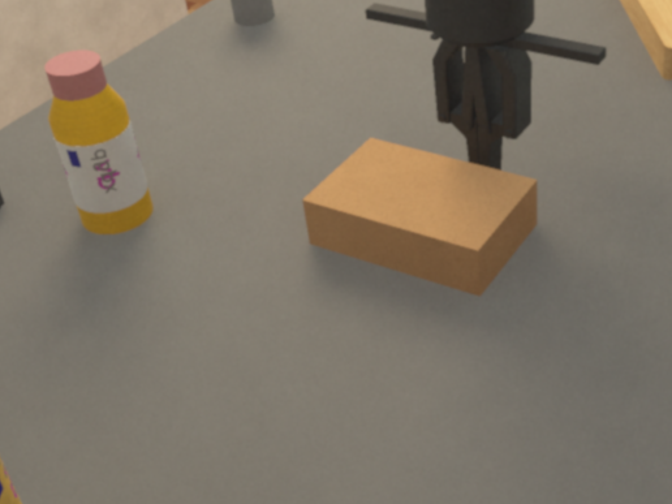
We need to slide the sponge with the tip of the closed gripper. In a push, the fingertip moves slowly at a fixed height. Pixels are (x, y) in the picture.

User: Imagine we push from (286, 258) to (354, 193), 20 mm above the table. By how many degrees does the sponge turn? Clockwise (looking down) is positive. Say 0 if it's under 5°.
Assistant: 24
